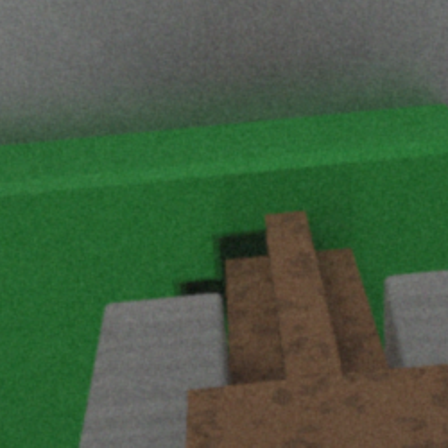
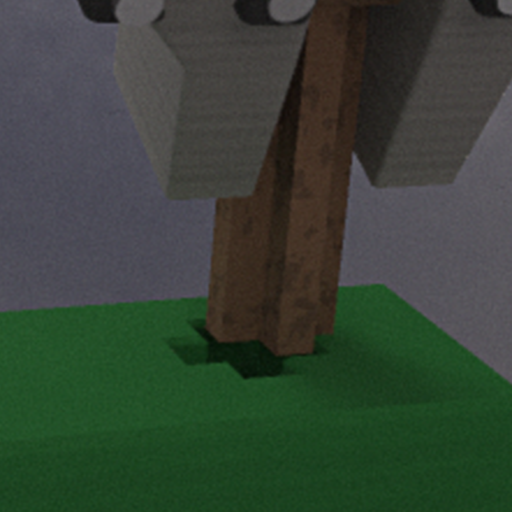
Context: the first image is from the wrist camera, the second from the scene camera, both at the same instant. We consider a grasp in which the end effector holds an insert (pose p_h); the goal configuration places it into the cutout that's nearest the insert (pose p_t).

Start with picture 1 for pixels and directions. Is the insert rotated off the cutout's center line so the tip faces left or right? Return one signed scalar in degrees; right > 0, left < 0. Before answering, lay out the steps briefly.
Tip at [290, 273]
30 mm back along its center line: [316, 425]
If it were straight, that would be at [316, 425]
The difference has a component of 0.0 px right
At about 12.11 px/mm, that's 0.0 / 12.11 = 0.0 mm
Its rear end leans asin(0.0 / 30) = 0° that way
So: 0

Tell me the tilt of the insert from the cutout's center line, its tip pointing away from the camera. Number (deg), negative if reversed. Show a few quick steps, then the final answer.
If it were straight, the insert would be seen about 24° from end-on
It's seen about 24° from end-on
Its rear end leans 24 - 24 = 0°
So: 0

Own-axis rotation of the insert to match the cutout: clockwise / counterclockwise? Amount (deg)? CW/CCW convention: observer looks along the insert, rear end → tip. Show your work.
Across its tip, its midline runs from [227, 279] to [352, 267]
Matched to the cutout, that would run from [227, 279] to [352, 267]
So it's rolled about 0°
So: 0°

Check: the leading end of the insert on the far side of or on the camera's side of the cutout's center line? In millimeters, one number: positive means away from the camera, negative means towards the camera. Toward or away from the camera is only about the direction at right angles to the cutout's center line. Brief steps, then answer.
Picture 1: tip at [290, 273], cutout at [253, 305]
Picture 2: tip at [269, 330], cutout at [245, 346]
Let g be the gap along the axis, d the offset away from picture 1's camera, and s the offset to the right in picture 1
s ≈ 4.4 mm
In picture 1 it looks -2.9 mm out along the axis: 0.42 g + 0.9 d - 0.04 s = -2.9
In picture 2 it looks 1.9 mm out along the axis: 0.93 g - 0.34 d + 0.17 s = 1.9
Solving: g = 0.1 mm, d = -3.1 mm
So: -3.1

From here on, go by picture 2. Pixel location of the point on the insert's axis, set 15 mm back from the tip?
[281, 203]

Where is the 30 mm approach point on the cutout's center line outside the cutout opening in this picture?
[270, 80]

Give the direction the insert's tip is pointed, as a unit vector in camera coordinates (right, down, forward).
[-0.04, 0.93, 0.37]

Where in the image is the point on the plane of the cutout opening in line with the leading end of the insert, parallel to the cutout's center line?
[269, 331]

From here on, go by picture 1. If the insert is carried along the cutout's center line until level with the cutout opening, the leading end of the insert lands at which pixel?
[290, 272]

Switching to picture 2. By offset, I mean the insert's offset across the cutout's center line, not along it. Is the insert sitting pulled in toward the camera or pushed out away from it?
Pushed out away from the camera, 4.8 mm.
